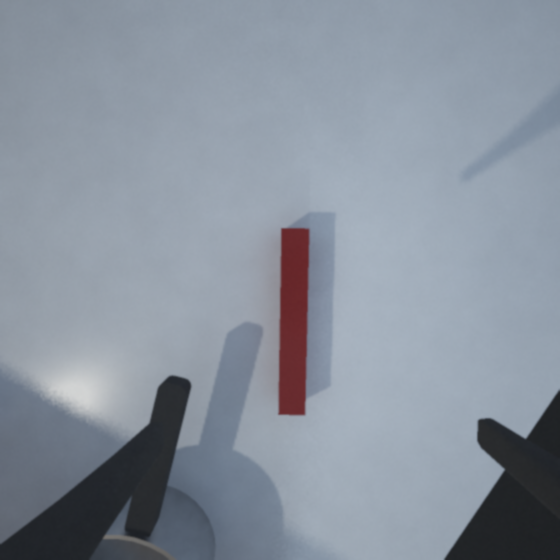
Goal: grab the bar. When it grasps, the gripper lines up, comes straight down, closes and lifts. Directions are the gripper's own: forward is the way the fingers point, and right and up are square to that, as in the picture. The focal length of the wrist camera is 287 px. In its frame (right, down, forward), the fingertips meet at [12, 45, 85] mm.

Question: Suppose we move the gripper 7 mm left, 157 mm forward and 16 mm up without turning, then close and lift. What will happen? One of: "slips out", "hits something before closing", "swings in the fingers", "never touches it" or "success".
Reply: never touches it
